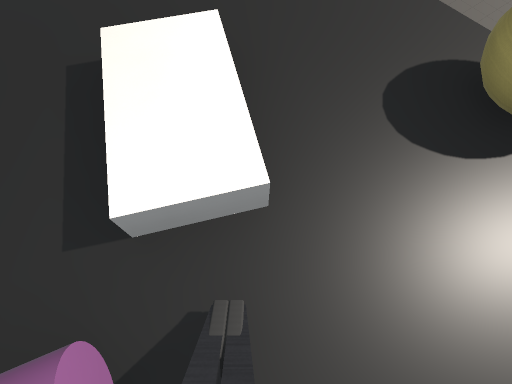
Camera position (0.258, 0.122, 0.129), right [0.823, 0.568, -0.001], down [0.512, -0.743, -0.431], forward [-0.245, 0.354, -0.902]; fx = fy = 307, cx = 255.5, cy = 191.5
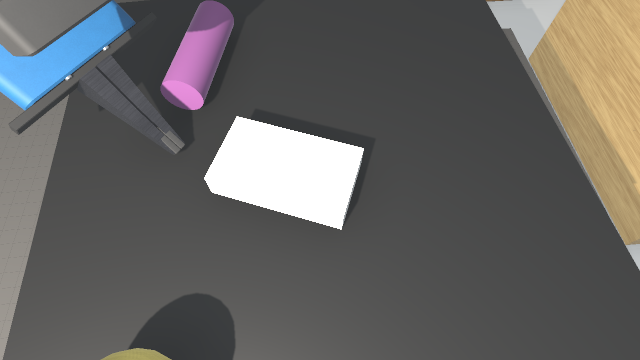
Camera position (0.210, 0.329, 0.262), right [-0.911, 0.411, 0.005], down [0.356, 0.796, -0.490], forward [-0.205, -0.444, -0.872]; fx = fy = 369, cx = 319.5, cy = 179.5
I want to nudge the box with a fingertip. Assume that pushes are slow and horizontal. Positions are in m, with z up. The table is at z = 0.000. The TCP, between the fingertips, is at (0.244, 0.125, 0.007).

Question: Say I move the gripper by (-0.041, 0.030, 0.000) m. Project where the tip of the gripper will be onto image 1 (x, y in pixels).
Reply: (196, 192)

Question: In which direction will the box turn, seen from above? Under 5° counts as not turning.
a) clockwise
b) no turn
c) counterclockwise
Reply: b

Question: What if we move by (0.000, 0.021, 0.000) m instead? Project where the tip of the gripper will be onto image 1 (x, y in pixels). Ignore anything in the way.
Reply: (260, 263)

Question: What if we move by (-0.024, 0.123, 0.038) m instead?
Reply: (350, 10)

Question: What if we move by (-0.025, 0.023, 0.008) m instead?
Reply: (212, 218)
